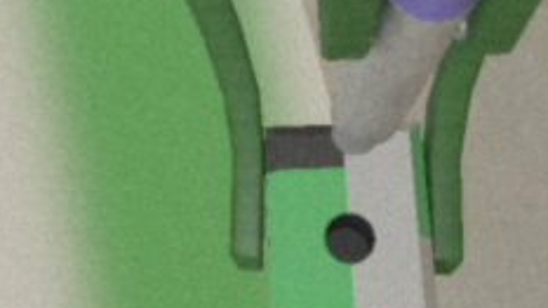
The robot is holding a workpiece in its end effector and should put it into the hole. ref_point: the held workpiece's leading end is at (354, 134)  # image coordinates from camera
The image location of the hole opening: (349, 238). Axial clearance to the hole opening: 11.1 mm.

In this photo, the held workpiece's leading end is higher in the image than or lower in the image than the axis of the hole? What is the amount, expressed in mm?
higher, 13.3 mm

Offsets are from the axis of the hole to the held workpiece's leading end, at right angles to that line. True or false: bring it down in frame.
True

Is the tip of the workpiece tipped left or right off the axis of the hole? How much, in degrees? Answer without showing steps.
left, 4.0°

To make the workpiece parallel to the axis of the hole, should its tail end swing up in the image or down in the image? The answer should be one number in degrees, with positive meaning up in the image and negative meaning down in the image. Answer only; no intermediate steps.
-0.4
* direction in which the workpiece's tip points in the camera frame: [-0.05, 0.38, 0.92]
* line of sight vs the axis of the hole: 11.4°
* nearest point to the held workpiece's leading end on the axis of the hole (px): (354, 223)
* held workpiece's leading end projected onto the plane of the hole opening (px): (349, 153)
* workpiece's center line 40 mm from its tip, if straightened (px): (379, 37)
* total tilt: 4.0°
